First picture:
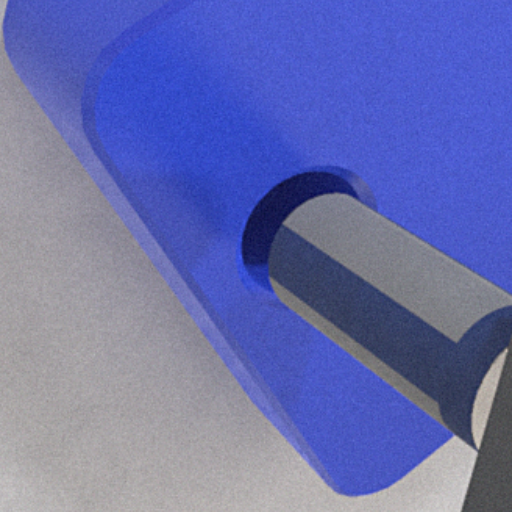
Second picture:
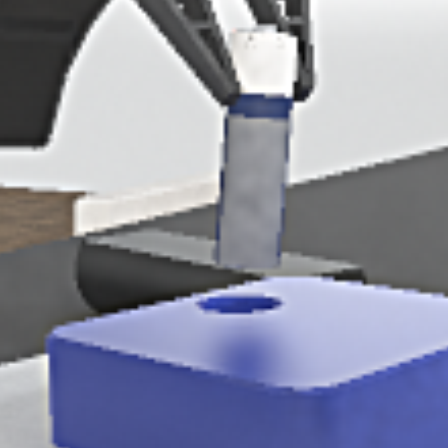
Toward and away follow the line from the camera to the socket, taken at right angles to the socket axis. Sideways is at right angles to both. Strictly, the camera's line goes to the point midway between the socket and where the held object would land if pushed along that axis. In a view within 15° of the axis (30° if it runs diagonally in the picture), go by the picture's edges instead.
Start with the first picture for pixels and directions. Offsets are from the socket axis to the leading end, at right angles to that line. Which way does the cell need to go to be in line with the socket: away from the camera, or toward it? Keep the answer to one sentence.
It needs to go away from the camera.
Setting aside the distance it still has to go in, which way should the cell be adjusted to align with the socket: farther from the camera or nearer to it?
Farther
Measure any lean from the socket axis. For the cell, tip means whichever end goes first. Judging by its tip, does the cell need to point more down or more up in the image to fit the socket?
up
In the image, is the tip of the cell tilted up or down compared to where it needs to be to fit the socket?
down
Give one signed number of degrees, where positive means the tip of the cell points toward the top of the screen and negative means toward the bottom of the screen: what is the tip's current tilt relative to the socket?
-5
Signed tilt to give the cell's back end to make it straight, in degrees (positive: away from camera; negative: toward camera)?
+4°
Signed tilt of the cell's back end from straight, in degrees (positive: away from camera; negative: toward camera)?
-4°
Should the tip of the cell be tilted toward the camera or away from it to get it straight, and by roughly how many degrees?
Toward the camera, 4°
